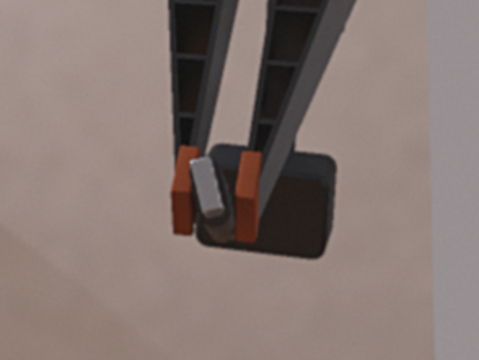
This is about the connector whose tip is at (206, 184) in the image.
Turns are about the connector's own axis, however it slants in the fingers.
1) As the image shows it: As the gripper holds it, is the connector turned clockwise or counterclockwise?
Counterclockwise
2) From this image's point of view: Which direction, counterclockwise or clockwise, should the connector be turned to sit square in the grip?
Clockwise
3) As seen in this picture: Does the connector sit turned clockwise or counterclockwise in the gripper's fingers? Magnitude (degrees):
Counterclockwise, 19.9°
